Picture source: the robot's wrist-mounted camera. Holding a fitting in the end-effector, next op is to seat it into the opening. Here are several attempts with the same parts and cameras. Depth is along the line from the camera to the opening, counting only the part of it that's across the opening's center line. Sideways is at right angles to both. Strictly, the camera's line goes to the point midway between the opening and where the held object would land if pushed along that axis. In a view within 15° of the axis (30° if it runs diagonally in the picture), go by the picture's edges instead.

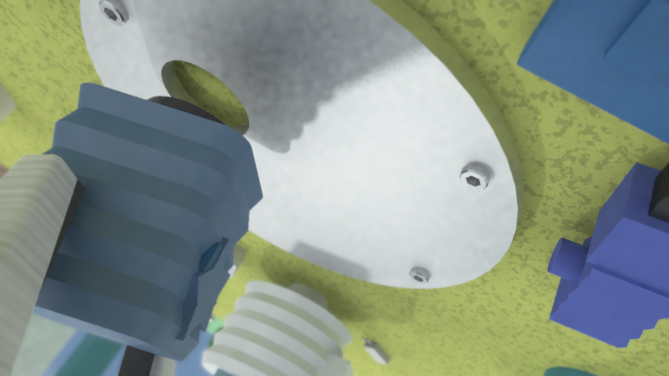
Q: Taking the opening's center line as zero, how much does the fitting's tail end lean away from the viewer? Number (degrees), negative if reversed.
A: 0.9

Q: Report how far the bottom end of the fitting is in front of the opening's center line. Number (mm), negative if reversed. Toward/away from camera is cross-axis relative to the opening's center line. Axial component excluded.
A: 1

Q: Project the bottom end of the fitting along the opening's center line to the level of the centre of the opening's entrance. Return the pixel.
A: [212, 103]

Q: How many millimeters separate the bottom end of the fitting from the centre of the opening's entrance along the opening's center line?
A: 8 mm

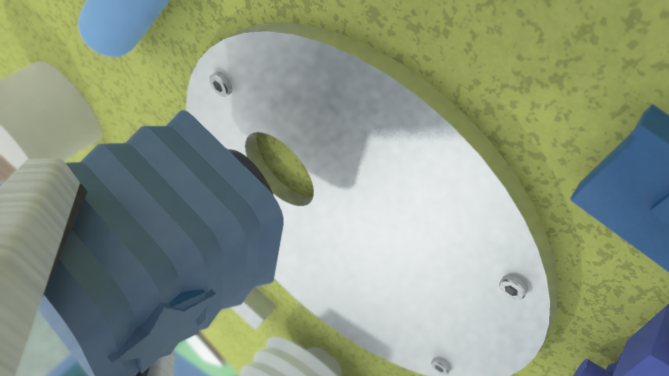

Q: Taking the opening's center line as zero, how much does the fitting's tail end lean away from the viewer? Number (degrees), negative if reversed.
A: 0.1

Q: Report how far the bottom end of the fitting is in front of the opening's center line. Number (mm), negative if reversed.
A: 5

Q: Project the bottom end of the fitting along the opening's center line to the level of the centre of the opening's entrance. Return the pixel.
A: [283, 161]

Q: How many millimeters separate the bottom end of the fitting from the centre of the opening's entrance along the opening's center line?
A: 13 mm

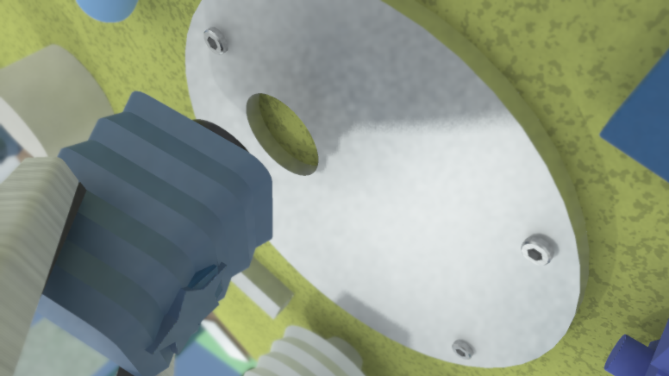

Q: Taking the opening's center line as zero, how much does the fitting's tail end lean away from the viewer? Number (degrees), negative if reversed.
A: -3.0

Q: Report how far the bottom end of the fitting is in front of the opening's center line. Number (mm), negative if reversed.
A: -5

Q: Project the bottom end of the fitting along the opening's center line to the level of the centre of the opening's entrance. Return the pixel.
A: [261, 127]

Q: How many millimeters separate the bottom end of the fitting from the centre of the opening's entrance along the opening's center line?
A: 13 mm

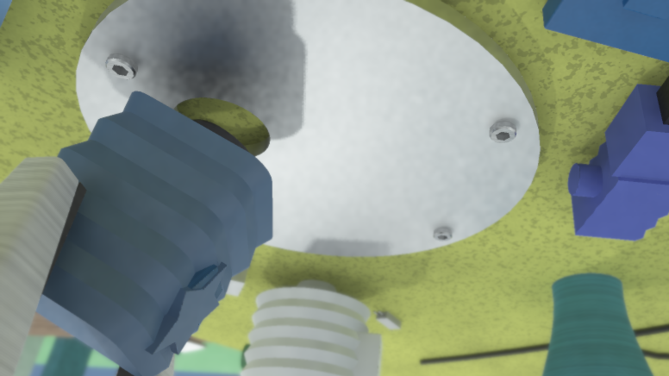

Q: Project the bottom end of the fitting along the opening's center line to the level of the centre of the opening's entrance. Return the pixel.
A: [229, 133]

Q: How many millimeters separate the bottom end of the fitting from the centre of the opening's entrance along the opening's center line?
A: 7 mm

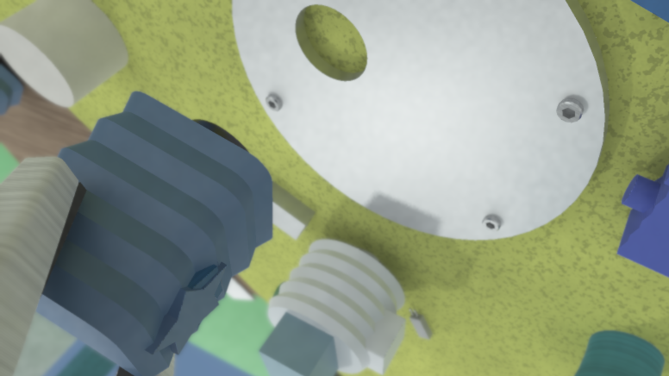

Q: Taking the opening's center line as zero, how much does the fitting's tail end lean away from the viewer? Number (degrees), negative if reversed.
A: 0.0

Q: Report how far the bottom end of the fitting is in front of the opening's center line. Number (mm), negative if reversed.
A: -4

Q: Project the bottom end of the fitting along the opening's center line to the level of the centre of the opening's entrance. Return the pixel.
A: [325, 52]

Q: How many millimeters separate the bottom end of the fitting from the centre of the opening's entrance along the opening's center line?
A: 46 mm

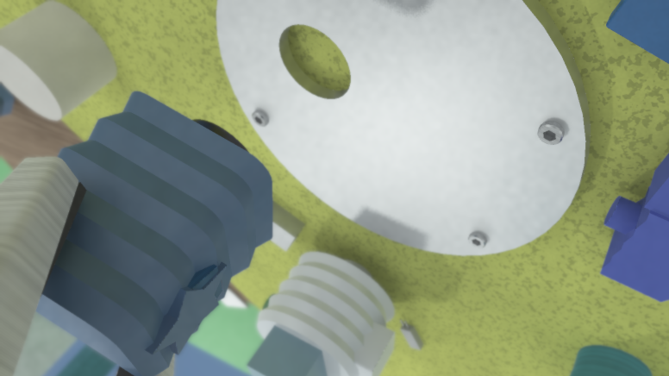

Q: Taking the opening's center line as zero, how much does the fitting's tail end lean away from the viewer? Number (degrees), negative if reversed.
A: 0.0

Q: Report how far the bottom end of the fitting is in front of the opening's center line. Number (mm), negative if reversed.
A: 0

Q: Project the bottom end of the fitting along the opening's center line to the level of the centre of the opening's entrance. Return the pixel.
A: [314, 63]

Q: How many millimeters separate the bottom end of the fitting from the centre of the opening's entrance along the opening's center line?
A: 40 mm

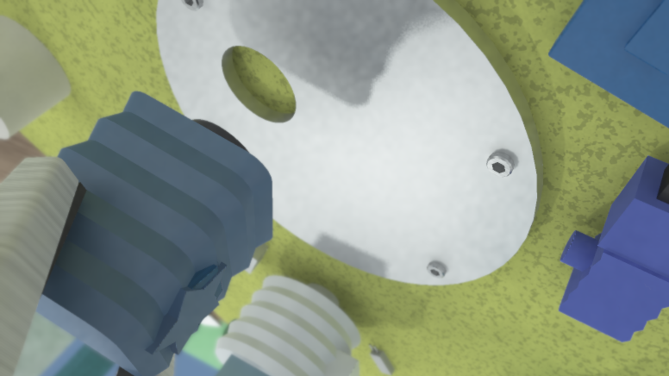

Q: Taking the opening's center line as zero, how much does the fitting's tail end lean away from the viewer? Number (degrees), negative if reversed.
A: 0.7

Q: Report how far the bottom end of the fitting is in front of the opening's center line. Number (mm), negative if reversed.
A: 3

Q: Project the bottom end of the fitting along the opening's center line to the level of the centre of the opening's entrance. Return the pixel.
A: [280, 99]

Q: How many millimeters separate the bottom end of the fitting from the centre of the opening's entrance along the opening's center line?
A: 24 mm
